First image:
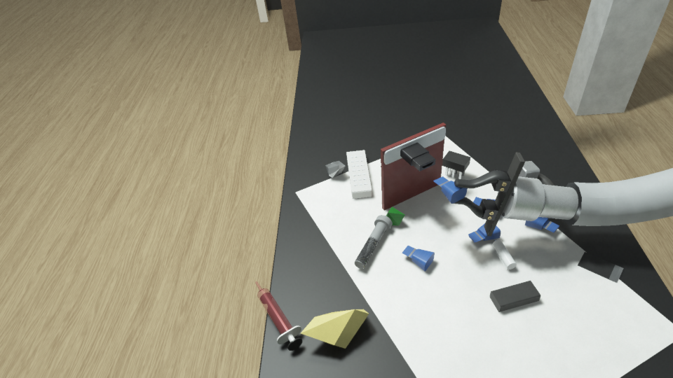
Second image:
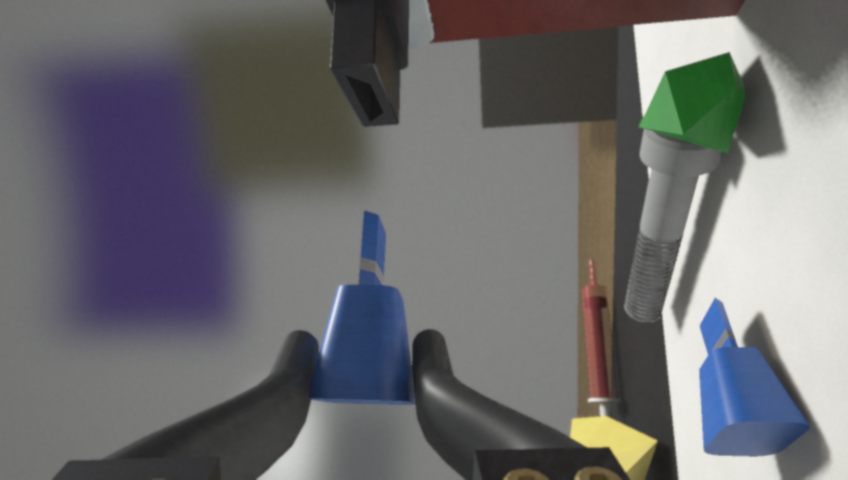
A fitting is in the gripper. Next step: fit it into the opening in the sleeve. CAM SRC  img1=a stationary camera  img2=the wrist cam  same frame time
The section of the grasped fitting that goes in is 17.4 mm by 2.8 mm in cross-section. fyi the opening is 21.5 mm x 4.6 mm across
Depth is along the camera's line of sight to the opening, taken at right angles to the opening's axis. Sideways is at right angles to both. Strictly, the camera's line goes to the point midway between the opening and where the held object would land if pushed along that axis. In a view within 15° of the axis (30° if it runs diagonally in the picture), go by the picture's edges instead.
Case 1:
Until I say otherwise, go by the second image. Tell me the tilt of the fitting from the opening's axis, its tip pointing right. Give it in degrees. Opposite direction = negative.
2
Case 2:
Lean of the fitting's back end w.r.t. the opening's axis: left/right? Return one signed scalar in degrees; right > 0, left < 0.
-2
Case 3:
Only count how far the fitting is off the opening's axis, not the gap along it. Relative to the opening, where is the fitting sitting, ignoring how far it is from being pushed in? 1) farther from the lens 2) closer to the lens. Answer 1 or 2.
1
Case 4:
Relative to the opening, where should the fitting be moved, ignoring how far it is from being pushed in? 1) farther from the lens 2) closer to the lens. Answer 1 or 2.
2
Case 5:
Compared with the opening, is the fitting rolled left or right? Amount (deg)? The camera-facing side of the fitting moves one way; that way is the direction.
right, 5 deg
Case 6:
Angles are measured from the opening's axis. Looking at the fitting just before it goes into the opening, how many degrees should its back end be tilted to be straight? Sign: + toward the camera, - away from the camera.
-4°
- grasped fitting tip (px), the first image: (437, 179)
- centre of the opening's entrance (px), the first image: (427, 165)
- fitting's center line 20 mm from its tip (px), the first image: (448, 187)
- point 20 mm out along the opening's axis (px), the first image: (436, 173)
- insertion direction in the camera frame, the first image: [-0.48, -0.57, 0.67]
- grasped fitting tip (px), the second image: (376, 224)
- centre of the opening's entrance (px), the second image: (367, 99)
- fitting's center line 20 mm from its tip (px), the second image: (371, 310)
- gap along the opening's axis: 29 mm
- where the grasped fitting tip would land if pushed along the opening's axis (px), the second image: (380, 110)
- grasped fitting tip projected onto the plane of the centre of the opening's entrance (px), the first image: (424, 167)
